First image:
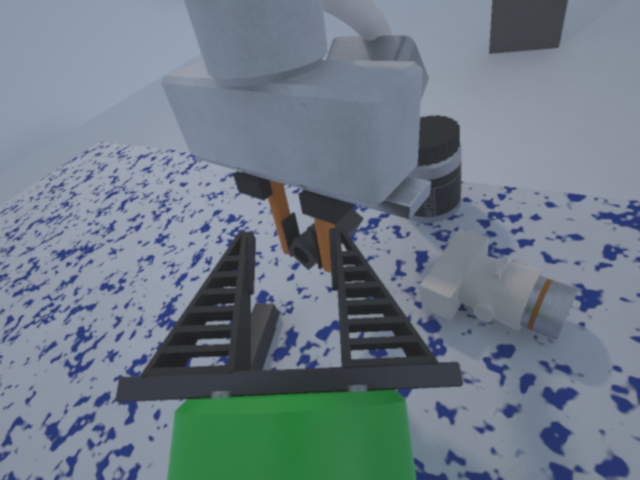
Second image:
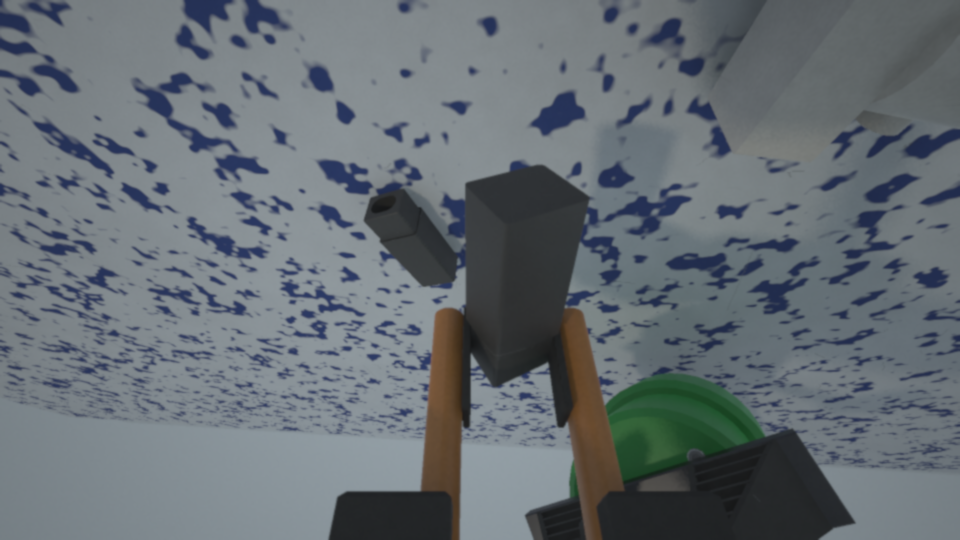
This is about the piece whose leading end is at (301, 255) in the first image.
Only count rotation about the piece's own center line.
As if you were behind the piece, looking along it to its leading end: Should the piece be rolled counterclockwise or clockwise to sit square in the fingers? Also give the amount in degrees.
28° clockwise

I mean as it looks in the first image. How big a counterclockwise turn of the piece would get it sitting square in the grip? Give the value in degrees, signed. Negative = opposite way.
28

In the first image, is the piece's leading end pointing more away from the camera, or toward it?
Toward

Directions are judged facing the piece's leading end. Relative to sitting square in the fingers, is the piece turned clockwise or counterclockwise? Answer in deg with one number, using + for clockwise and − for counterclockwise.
28
